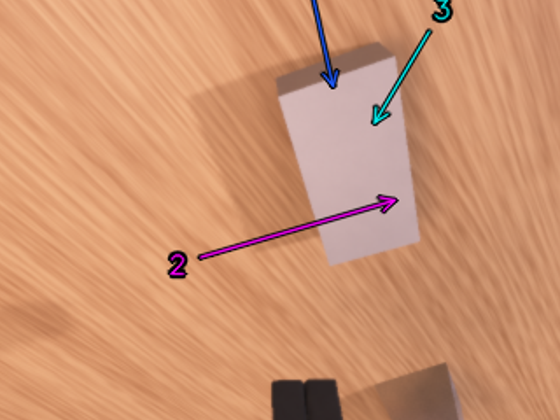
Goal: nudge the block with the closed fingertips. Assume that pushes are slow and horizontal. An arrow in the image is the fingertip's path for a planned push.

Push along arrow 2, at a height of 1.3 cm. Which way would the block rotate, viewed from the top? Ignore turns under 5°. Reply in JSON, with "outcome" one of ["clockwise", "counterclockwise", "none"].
{"outcome": "counterclockwise"}
